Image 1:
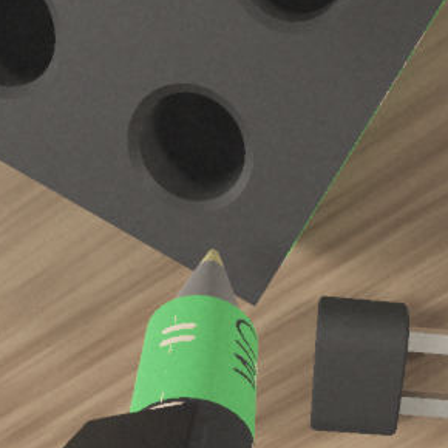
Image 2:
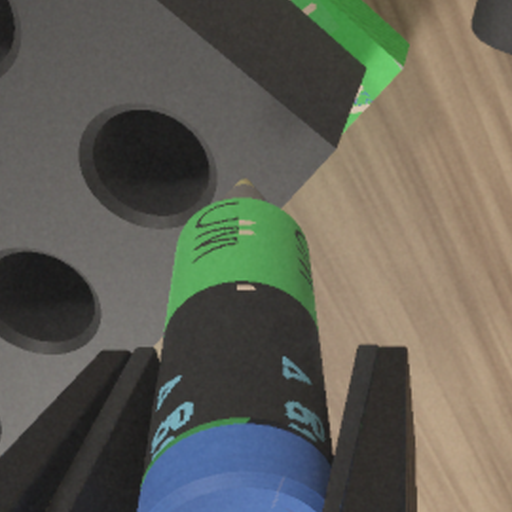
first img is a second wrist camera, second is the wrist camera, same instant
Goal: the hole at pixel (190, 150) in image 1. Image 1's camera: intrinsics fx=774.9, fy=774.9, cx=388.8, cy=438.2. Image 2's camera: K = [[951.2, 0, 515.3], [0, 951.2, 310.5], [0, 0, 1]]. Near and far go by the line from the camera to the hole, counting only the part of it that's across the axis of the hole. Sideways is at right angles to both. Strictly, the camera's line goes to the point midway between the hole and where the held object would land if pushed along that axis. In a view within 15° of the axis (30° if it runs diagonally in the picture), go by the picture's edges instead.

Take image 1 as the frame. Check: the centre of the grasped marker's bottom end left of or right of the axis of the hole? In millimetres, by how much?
right, 13.2 mm
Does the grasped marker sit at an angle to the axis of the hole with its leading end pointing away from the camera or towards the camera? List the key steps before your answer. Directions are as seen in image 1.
Leading end at [213, 253]
30 mm back along its center line: [202, 346]
If it were straight, that would be at [186, 314]
The difference has a component of 22.0 px away from the camera
At about 5.27 px/mm, that's 22.0 / 5.27 = 4.2 mm
Its tail end leans asin(4.2 / 30) = 8° that way, so its leading end points towards the camera
Answer: towards
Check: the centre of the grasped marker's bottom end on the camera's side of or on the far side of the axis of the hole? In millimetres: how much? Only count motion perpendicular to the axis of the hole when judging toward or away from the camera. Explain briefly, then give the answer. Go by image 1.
Image 1: leading end at [213, 253], hole at [190, 150]
Image 2: leading end at [244, 183], hole at [148, 168]
Let g be the gap along the axis, d the offset away from image 1's camera, and s the offset to the right in image 1
s ≈ 13.2 mm
In image 1 it looks 12.5 mm out along the axis: 0.28 g + 0.95 d - 0.14 s = 12.5
In image 2 it looks -7.6 mm out along the axis: 0.5 g + 0.04 d - 0.87 s = -7.6
Solving: g = 6.7 mm, d = 13.1 mm
Answer: far side, 13.1 mm
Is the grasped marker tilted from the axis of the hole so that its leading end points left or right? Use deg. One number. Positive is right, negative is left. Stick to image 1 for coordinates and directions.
-10
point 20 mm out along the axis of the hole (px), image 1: [170, 176]
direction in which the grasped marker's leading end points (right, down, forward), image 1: [-0.10, -0.70, 0.71]
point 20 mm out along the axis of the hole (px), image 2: [109, 217]
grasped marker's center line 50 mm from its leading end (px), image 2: [243, 331]
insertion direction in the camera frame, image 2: [-0.02, -0.52, 0.85]
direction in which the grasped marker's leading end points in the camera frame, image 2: [-0.23, -0.49, 0.84]
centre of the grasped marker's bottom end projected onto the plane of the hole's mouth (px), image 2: [253, 168]
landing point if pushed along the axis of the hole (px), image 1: [218, 242]
